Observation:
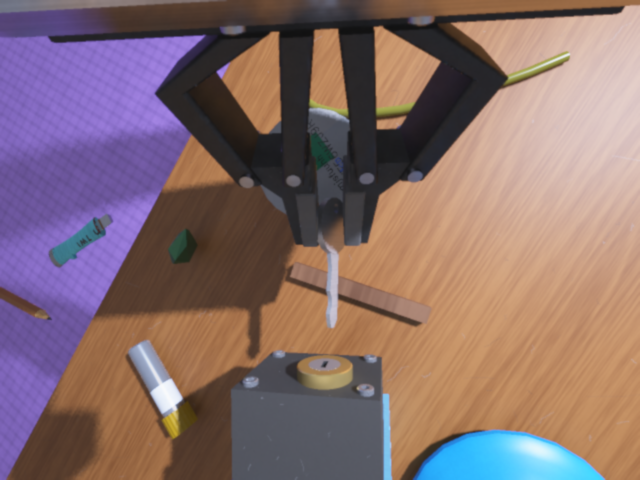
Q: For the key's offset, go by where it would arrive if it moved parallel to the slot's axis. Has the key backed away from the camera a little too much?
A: Yes

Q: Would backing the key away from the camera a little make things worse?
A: Yes

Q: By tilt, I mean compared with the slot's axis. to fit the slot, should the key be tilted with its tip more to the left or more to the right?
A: right

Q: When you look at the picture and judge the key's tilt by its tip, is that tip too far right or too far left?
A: The tip is too far left.

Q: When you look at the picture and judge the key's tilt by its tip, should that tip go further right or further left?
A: The tip should go further right.

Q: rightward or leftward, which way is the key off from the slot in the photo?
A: rightward

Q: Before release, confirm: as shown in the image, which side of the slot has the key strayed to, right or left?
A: Right
